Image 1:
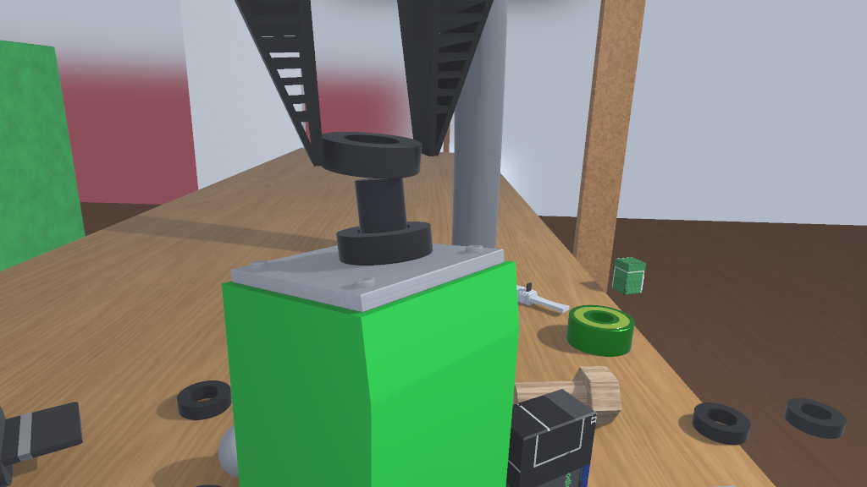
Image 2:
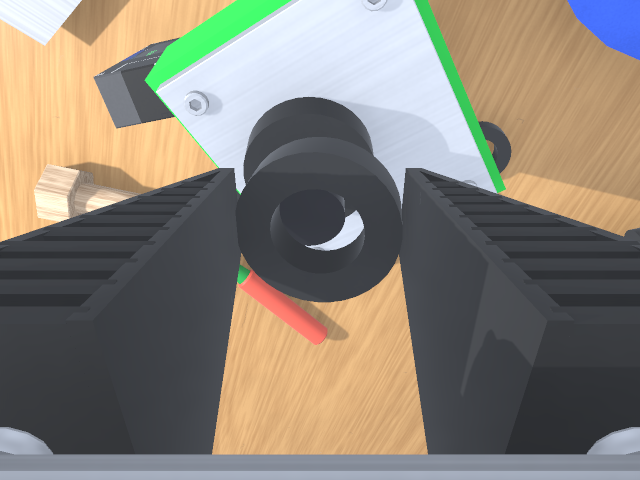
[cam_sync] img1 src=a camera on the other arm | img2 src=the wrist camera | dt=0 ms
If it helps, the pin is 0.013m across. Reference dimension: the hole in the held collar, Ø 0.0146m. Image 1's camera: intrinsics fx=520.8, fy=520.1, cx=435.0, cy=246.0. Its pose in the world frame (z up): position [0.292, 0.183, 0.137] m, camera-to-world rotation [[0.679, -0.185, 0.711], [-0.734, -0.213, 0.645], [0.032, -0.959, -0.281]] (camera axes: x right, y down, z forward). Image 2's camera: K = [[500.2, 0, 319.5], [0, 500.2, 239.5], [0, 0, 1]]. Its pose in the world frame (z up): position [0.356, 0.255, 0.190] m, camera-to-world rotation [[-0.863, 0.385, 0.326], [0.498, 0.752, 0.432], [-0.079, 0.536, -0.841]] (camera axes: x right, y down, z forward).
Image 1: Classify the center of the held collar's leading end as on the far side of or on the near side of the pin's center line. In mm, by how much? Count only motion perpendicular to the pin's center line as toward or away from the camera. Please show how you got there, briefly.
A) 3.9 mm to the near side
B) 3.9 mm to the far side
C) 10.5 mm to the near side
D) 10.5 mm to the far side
Image 1: leading end at [370, 167], pin at [378, 178]
Image 2: leading end at [322, 212], pin at [308, 217]
Let g be the gap along the axis, d the offset away from image 1's camera, and s the offset to the right in image 1
s ≈ -1.9 mm
In image 1 it looks 2.9 mm out along the axis: 1.0 g + 0.04 d = 2.9
In image 2 it looks -1.0 mm out along the axis: 0.61 g + 0.78 d - 0.11 s = -1.0
Solving: g = 3.1 mm, d = -3.9 mm
Answer: A
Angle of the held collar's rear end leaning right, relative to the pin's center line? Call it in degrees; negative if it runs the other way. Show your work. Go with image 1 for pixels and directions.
Leading end at [370, 167]
10 mm back along its center line: [372, 129]
If it were straight, that would be at [366, 128]
The difference has a component of 6.2 px right
At about 3.92 px/mm, that's 6.2 / 3.92 = 1.6 mm
Its rear end leans asin(1.6 / 10) = 9° that way, so its leading end points left
Answer: 9
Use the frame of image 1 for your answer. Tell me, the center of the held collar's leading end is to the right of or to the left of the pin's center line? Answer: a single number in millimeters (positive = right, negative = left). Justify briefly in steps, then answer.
Leading end at [370, 167], pin at [378, 178]
Gap along the axis ≈ 3.1 mm
Pushed straight on, it lands at [371, 179]
Its miss has a component of 7.1 px left
Scale that way ≈ 3.78 px/mm
Offset = 7.1 / 3.78 = 1.9 mm
Answer: -1.9
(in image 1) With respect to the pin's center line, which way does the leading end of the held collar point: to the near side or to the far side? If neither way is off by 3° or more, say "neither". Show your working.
If it were straight, the held collar would be seen about 89° from end-on
It's seen about 79° from end-on
Its rear end leans 89 - 79 = 10° to the near side, so its leading end points to the far side
Answer: far side
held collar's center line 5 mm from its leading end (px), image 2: [318, 226]
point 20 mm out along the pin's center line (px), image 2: [305, 302]
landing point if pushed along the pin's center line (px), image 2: [322, 201]
